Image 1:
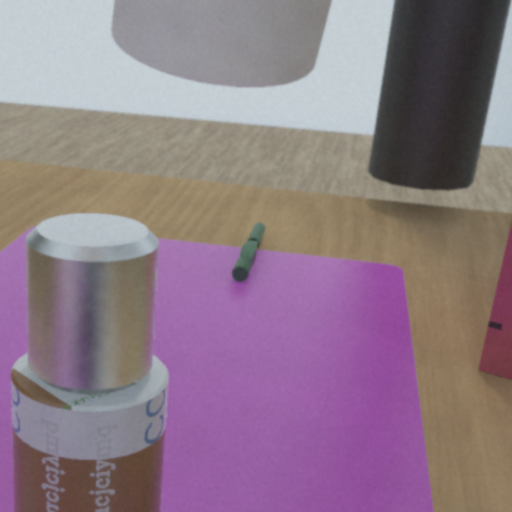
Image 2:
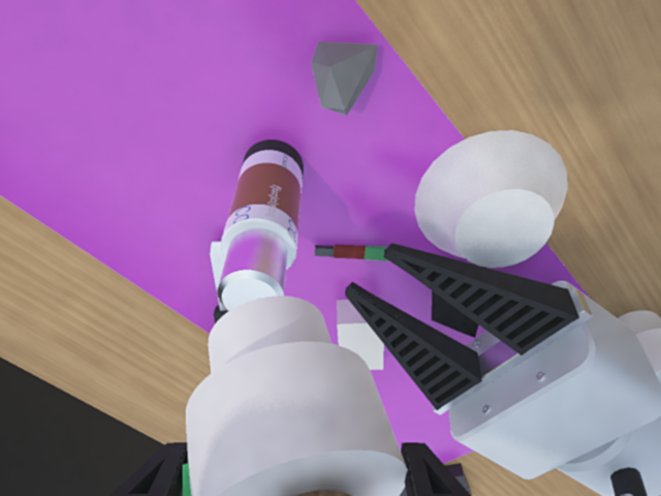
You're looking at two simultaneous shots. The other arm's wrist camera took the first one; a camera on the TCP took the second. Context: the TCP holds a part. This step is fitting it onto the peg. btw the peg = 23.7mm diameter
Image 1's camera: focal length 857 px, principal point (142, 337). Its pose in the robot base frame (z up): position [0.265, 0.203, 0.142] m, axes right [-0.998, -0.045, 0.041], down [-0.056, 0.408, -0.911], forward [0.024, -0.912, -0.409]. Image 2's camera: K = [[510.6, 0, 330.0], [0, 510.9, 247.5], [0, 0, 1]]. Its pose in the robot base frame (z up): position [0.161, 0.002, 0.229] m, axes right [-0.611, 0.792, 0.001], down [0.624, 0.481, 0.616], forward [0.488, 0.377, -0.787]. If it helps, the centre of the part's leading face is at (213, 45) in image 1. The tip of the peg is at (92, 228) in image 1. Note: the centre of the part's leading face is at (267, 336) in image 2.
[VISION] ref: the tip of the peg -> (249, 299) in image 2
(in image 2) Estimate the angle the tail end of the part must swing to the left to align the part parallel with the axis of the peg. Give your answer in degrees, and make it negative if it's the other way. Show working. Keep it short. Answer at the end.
Leading end at (267, 336)
30 mm back along its center line: (288, 430)
If it were straight, that would be at (256, 429)
The difference has a component of 32.5 px to the right
At about 4.1 px/mm, that's 32.5 / 4.1 = 7.9 mm
Its tail end leans asin(7.9 / 30) = 15° that way, so its leading end points to the left
=> 15
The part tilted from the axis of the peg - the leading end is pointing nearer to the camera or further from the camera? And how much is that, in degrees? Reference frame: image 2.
Nearer, 1°
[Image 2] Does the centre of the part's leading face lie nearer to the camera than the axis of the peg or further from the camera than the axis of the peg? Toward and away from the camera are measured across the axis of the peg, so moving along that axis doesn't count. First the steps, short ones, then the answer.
Image 2: leading end at (267, 336), peg at (249, 299)
Image 1: leading end at (213, 45), peg at (92, 228)
Let g be the gap along the axis, d the offset away from image 2's camera, and s the offset to the right in image 2
s ≈ 7.4 mm
In image 2 it looks 9.6 mm out along the axis: 0.7 g + 0.71 d - 0.02 s = 9.6
In image 1 it looks 30.3 mm out along the axis: 0.96 g - 0.11 d - 0.27 s = 30.3
Solving: g = 31.6 mm, d = -17.5 mm
=> Nearer
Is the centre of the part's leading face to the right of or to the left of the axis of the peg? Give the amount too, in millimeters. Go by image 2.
Right, 7.4 mm
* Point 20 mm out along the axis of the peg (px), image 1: (94, 114)
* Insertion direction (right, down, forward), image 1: [-0.04, 0.91, 0.41]
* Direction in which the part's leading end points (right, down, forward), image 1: [-0.13, 0.77, 0.62]
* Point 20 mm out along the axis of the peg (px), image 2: (242, 341)
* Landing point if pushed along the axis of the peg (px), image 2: (276, 265)
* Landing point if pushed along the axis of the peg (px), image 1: (200, 232)
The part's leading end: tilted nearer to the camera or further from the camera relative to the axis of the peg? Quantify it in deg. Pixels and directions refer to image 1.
Further, 14°
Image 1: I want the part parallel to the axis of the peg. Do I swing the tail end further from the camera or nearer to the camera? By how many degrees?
Further, 14°
